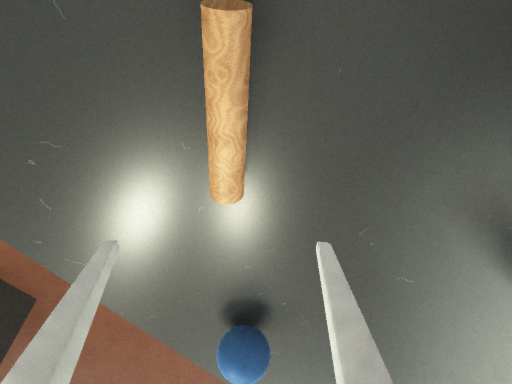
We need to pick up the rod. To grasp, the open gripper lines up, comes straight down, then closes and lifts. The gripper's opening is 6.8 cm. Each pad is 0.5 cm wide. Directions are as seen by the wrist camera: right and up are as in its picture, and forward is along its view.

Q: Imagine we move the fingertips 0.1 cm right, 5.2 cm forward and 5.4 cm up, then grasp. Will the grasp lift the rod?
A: No.

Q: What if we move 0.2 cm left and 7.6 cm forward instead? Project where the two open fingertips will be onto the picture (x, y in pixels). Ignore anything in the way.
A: (170, 222) and (288, 223)

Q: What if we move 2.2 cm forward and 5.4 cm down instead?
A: (141, 365) and (306, 366)

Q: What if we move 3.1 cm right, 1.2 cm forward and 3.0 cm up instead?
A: (213, 160) and (391, 161)

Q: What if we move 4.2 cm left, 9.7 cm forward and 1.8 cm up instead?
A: (117, 191) and (222, 192)
